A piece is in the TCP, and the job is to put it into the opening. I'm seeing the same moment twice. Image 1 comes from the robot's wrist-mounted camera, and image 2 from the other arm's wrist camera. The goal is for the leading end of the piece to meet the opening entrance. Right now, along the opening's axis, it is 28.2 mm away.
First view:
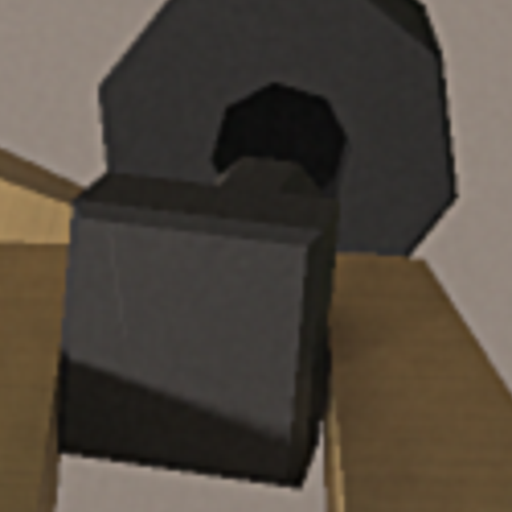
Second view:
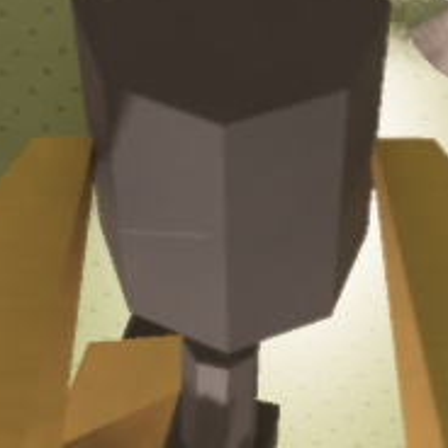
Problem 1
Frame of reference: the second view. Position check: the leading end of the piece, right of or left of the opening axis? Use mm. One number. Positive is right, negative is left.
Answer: -1.4

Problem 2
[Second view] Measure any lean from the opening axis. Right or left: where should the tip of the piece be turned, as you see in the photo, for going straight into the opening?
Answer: left

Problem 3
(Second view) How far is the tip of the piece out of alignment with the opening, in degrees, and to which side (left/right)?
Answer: 2 degrees, right

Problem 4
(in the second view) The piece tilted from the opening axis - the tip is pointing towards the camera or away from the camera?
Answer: Away

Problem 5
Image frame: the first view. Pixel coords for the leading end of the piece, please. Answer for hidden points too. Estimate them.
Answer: [266, 224]

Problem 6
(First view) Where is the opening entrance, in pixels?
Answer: [281, 153]

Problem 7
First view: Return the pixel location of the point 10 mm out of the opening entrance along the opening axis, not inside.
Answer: [278, 171]

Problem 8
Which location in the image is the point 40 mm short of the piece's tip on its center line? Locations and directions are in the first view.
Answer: [184, 344]

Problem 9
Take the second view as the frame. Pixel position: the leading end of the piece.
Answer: [221, 332]

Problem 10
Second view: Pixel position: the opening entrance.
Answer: [228, 226]

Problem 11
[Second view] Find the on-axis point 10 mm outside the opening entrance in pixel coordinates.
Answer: [228, 266]

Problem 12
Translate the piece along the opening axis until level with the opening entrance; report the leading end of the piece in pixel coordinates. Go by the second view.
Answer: [218, 226]

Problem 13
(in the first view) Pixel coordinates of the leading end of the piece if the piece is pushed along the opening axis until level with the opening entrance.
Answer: [276, 165]
